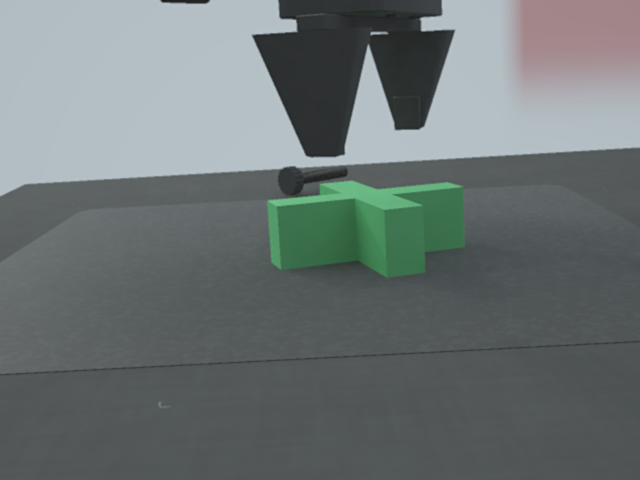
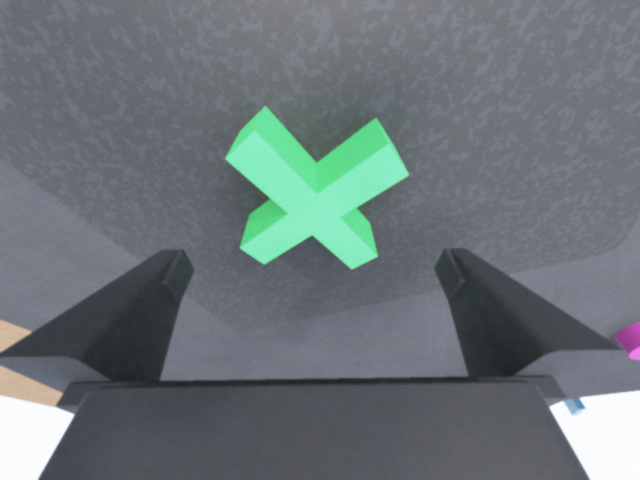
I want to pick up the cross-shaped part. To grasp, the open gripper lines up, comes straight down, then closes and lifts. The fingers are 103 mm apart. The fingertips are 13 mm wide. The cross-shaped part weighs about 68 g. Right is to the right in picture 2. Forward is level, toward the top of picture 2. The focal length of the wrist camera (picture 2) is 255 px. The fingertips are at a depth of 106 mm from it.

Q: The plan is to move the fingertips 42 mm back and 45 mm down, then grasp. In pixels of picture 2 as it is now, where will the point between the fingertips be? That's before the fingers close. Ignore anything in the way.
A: (316, 251)

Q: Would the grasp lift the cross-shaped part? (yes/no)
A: no

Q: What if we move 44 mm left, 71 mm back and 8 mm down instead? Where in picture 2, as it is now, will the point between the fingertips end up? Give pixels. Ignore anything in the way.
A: (246, 325)

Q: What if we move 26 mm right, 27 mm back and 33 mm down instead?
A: (361, 247)

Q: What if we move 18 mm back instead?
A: (315, 284)

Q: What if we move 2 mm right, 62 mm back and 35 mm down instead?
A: (319, 281)

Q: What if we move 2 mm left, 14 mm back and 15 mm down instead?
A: (312, 255)

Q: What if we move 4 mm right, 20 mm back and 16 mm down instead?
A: (322, 261)

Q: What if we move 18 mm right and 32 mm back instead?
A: (351, 300)

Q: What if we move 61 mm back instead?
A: (316, 329)
